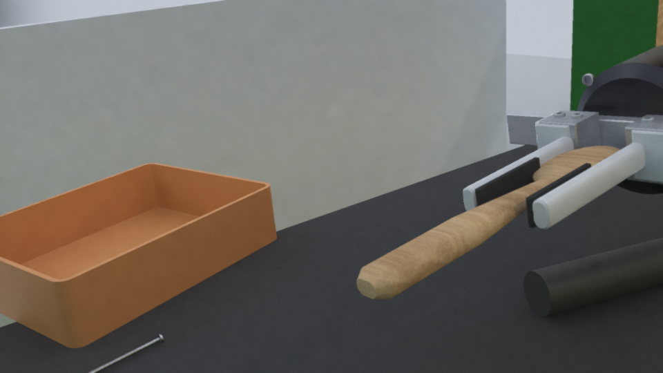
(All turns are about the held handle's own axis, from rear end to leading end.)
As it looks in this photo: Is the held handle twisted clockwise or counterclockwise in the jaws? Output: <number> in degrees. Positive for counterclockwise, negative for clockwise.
0
